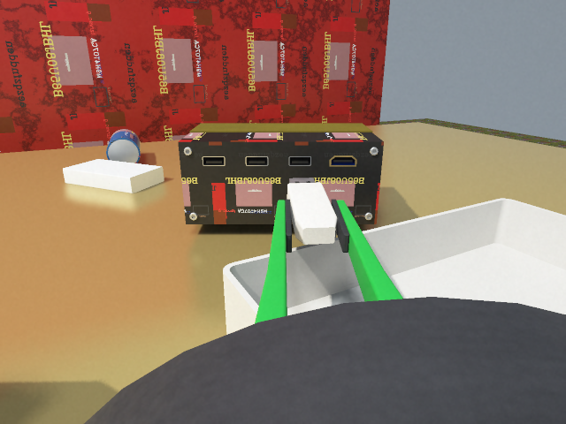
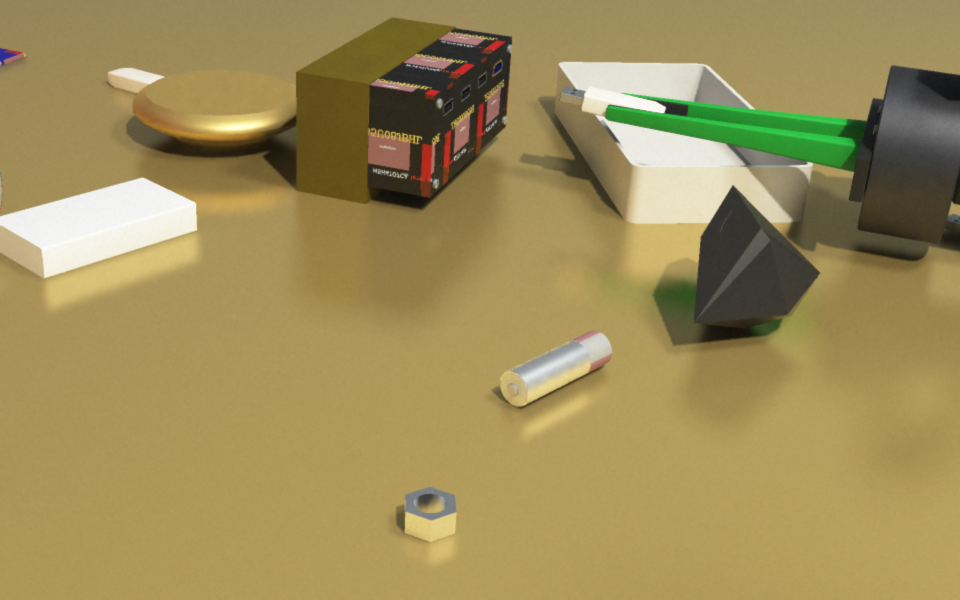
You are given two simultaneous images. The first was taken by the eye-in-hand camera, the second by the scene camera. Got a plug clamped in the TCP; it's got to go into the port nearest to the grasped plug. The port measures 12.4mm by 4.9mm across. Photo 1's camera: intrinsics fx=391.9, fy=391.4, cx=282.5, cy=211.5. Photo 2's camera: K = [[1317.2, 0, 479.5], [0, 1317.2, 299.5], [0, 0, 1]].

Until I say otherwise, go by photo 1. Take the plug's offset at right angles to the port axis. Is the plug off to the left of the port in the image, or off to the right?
It's off to the left.
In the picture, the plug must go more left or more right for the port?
More right
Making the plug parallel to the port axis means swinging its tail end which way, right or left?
Left
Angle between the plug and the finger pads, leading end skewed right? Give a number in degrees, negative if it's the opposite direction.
-5
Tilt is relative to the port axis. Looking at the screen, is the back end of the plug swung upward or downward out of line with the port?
downward
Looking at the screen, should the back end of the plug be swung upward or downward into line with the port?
upward
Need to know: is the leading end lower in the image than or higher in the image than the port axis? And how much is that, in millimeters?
0.0 mm
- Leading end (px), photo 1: [301, 182]
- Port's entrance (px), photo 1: [300, 161]
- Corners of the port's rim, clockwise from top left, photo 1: [289, 157], [310, 157], [310, 165], [289, 165]
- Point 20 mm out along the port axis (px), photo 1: [301, 169]
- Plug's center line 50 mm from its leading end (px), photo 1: [317, 232]
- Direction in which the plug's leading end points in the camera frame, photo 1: [-0.08, -0.44, 0.89]
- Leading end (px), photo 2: [562, 93]
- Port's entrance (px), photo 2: [482, 80]
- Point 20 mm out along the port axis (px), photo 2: [518, 85]
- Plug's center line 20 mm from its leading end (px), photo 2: [600, 102]
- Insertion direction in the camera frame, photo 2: [-0.94, -0.20, 0.27]
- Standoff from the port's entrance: 44.0 mm
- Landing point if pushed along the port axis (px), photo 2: [481, 80]
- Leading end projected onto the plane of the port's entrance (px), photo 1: [297, 161]
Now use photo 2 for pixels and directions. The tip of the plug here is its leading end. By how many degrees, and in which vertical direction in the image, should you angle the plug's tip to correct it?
4° down
